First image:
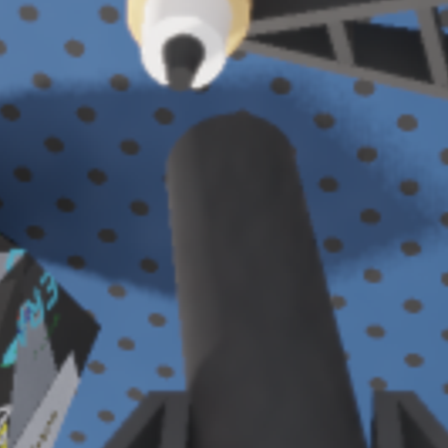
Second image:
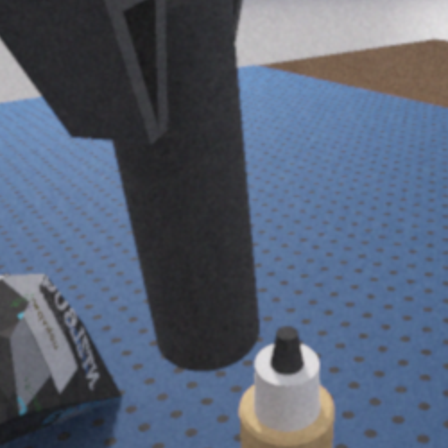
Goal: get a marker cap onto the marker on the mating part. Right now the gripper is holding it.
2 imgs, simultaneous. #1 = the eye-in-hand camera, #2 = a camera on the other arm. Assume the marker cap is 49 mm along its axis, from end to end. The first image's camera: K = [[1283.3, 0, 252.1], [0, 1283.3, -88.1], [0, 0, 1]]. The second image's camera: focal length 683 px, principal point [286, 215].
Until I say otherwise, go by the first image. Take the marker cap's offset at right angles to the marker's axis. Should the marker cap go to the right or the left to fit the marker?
It should go to the left.
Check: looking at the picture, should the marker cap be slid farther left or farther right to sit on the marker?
Farther left
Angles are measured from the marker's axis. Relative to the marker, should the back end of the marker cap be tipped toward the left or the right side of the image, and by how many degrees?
Toward the left side, 8 degrees
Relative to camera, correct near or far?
Near
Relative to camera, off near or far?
Far
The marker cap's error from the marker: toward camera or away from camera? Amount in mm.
Away from camera, 9 mm.
